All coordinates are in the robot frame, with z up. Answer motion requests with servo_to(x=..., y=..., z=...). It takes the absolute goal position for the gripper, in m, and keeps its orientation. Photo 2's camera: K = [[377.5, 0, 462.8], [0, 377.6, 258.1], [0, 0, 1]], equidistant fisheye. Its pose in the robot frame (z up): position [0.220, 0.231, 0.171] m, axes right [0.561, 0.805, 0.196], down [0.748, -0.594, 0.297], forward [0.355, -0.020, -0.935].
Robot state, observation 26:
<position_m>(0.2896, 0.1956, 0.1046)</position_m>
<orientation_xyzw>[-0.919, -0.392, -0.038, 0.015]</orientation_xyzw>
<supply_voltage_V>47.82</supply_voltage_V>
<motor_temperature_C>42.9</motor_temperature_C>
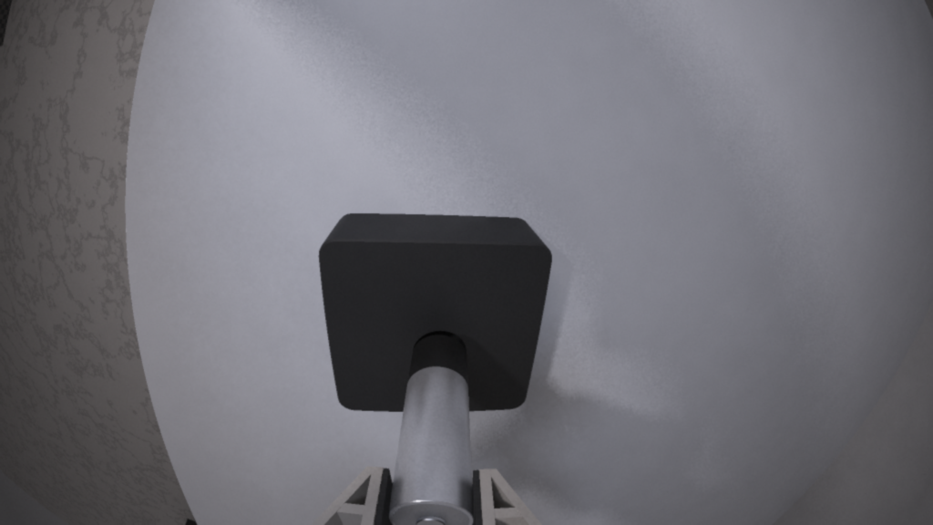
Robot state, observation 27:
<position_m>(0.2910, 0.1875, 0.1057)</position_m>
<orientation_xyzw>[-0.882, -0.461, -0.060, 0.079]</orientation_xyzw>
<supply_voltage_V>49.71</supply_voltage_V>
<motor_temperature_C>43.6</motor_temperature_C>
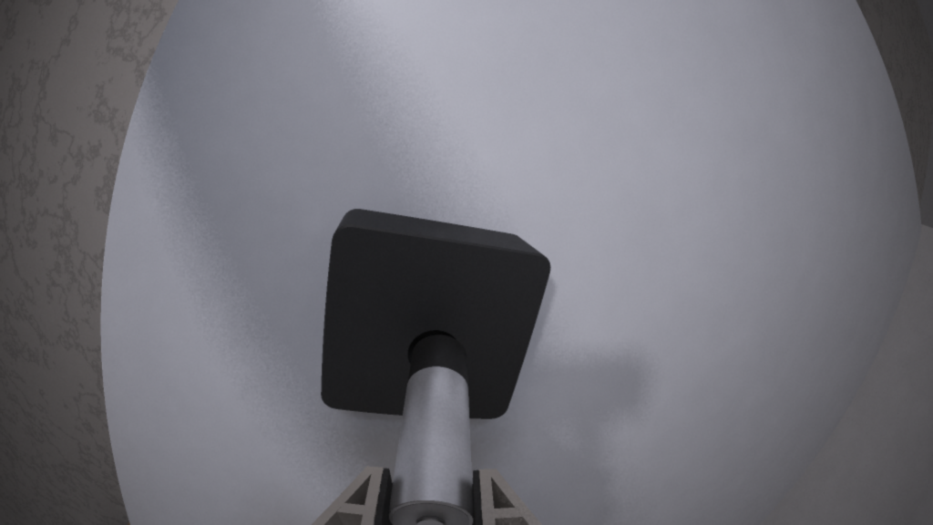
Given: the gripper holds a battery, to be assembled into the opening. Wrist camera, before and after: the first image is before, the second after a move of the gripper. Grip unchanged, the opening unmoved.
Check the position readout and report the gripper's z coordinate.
0.1057
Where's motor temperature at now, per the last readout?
43.6 C
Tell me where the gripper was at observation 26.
(0.2896, 0.1956, 0.1046)
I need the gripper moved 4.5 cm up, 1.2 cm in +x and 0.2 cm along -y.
servo_to(x=0.3030, y=0.1855, z=0.1507)
